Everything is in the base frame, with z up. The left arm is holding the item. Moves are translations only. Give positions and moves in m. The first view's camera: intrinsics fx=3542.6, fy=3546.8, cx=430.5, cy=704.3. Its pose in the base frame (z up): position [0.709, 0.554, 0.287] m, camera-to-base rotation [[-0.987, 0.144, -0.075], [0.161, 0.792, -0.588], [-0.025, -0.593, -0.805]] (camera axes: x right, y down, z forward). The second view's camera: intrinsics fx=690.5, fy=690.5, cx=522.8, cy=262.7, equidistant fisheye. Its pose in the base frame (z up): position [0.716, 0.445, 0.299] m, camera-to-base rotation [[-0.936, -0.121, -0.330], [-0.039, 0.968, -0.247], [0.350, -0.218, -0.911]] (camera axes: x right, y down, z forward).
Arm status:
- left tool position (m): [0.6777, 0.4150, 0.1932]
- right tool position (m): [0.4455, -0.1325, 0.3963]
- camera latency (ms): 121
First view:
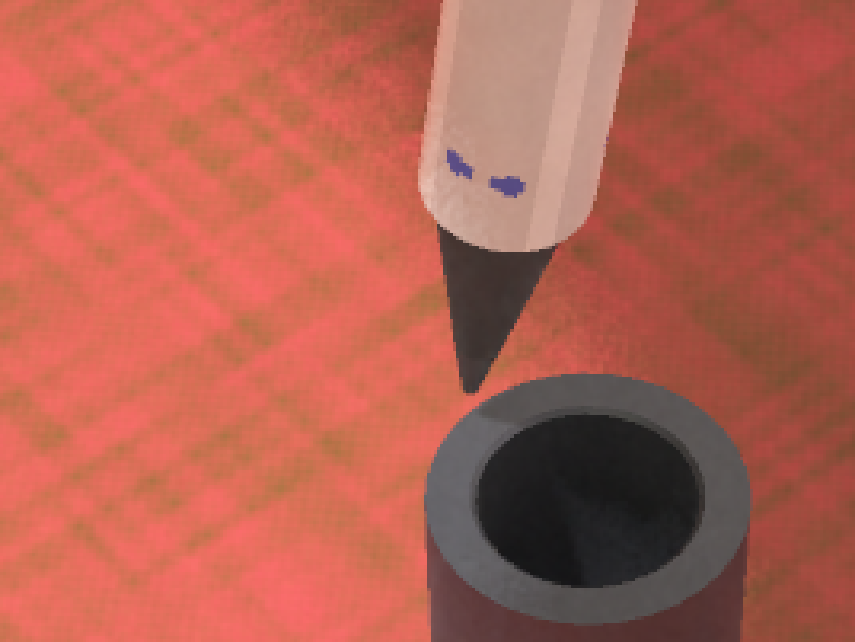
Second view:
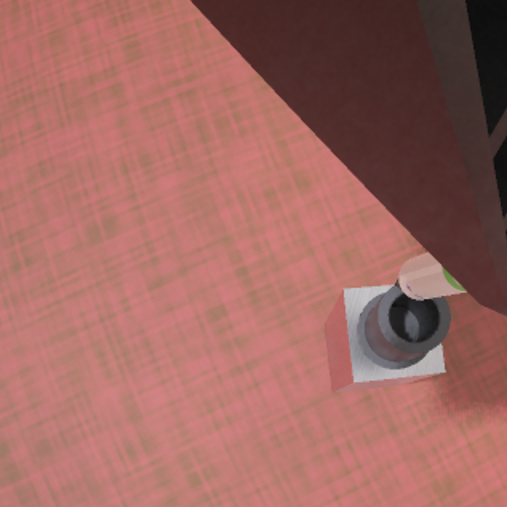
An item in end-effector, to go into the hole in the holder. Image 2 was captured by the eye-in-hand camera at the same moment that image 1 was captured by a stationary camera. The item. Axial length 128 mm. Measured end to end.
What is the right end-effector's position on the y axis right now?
-0.1325
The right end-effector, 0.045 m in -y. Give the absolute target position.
[0.4455, -0.1775, 0.3963]
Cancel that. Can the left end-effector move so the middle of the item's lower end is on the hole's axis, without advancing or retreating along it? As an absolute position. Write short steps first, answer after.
Now at [0.6777, 0.4150, 0.1932]
Move by [-0.0061, 0.0076, 0.0000]
x: 0.6777 - 0.0061 = 0.6716
y: 0.4150 + 0.0076 = 0.4226
z: 0.1932 + 0.0000 = 0.1932
So: [0.6716, 0.4226, 0.1932]
